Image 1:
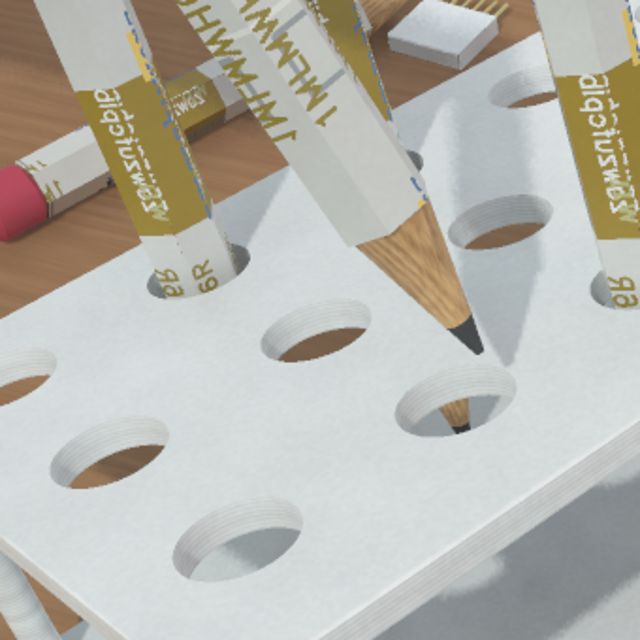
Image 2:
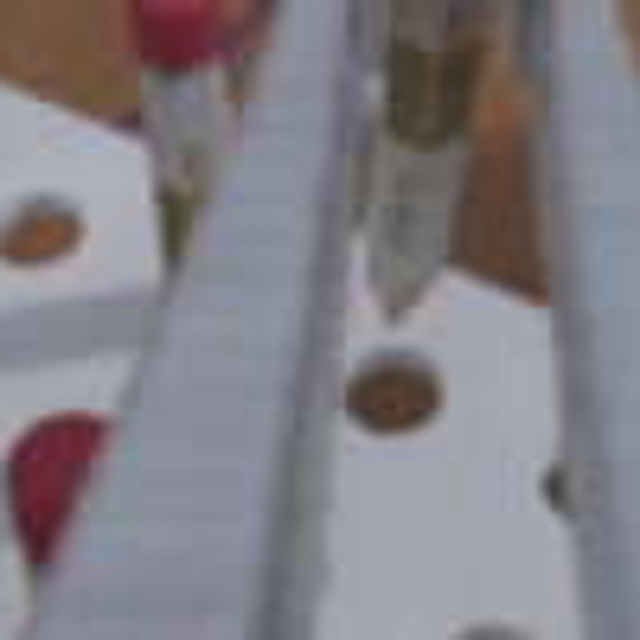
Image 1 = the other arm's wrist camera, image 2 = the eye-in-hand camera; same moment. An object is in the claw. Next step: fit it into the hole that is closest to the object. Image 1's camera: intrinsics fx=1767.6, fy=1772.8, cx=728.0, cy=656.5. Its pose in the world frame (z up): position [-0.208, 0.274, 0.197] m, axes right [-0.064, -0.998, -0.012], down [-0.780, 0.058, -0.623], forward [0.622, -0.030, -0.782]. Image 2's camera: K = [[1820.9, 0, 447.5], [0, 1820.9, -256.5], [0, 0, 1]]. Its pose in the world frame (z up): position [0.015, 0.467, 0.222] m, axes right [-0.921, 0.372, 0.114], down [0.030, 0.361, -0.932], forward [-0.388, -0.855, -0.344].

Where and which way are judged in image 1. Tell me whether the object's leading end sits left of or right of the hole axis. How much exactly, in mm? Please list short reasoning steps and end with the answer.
Leading end at (479, 351), hole at (455, 400)
Gap along the axis ≈ 6.2 mm
Pushed straight in, it lands at (495, 401)
Its miss has a component of 37.7 px right
Scale that way ≈ 9.35 px/mm
Offset = 37.7 / 9.35 = 4.0 mm
Final answer: Right, 4.0 mm
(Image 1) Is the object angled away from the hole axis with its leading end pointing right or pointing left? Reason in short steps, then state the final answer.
Leading end at (479, 351)
30 mm back along its center line: (313, 105)
If it were straight, that would be at (391, 78)
The difference has a component of 83.2 px left
At about 10.68 px/mm, that's 83.2 / 10.68 = 7.8 mm
Its back end leans asin(7.8 / 30) = 15° that way, so its leading end points right
Final answer: Right
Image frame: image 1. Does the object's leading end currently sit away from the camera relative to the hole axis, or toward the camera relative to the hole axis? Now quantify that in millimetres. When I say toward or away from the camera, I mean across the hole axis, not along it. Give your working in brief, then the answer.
Image 1: leading end at (479, 351), hole at (455, 400)
Image 2: leading end at (392, 325), hole at (392, 389)
Let g be the gap along the axis, d the offset away from image 1's camera, and s the offset to the right in image 1
s ≈ 4.0 mm
In image 1 it looks 4.0 mm out along the axis: 0.86 g + 0.5 d - 0.01 s = 4.0
In image 2 it looks 0.2 mm across the axis (right is positive): -0.85 d - 0.53 s = 0.2
Solving: g = 6.3 mm, d = -2.7 mm
Final answer: Toward, 2.7 mm
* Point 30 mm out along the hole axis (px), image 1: (367, 141)
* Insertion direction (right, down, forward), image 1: [0.18, 0.74, 0.65]
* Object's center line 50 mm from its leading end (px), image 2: (422, 122)
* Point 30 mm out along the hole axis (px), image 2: (388, 224)
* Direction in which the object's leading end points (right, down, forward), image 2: [-0.09, 0.67, 0.74]
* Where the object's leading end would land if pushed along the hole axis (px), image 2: (393, 357)
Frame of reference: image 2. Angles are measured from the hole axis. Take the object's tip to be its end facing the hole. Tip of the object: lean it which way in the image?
Right
